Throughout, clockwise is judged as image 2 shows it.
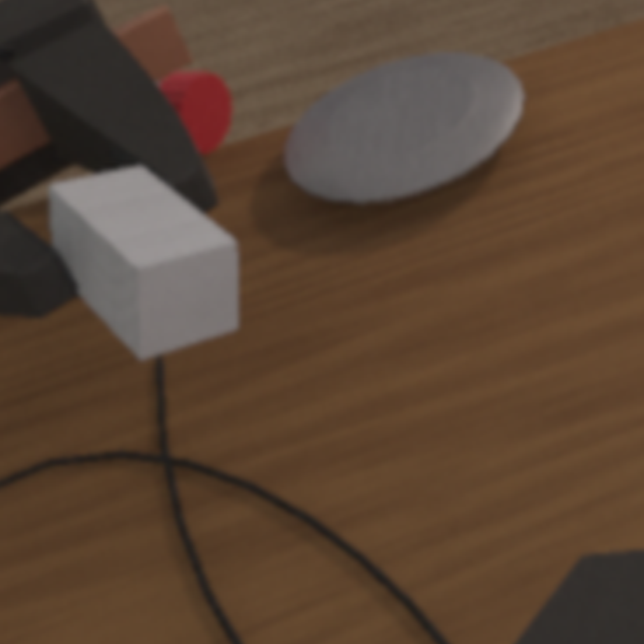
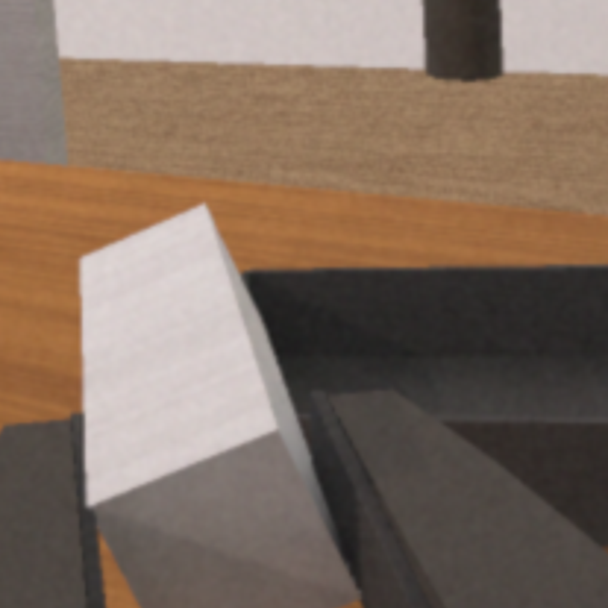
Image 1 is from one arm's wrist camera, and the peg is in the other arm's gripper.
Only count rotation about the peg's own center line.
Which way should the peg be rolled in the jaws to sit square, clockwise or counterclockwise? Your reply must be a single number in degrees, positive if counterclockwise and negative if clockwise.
-21

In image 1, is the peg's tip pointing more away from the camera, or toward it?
toward
